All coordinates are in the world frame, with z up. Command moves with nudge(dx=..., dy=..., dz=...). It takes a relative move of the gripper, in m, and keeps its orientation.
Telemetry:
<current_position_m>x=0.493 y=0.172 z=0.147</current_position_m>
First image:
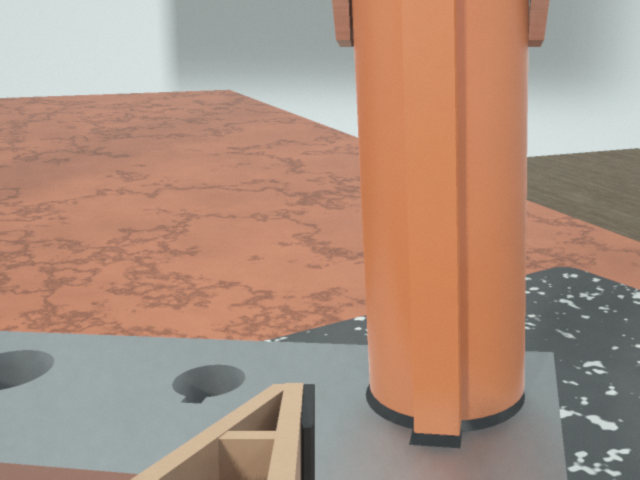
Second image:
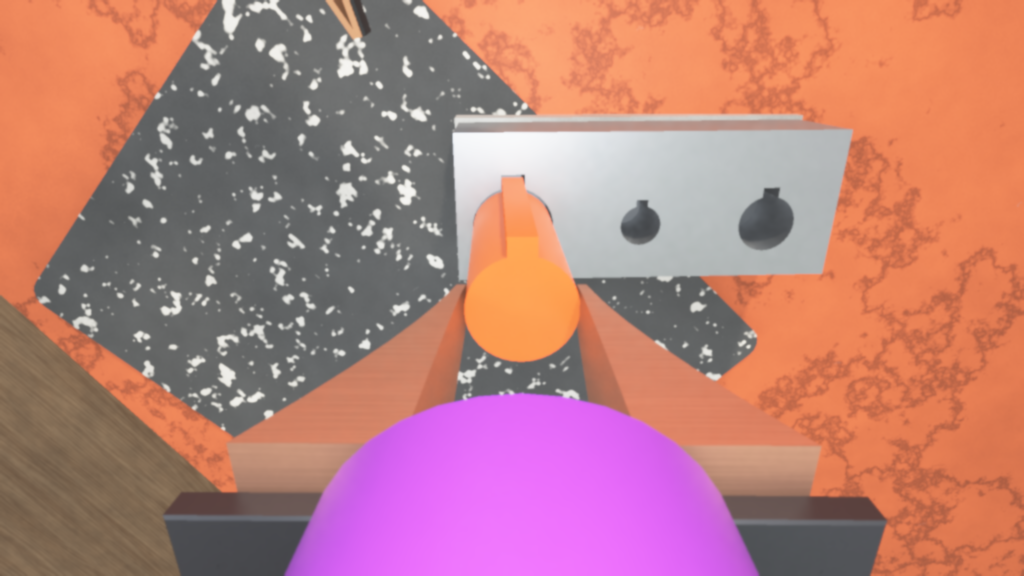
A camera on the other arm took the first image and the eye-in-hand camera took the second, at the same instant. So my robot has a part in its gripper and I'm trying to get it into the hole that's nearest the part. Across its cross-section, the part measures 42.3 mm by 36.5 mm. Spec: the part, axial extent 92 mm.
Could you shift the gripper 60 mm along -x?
nudge(dx=-0.060, dy=0.000, dz=0.000)
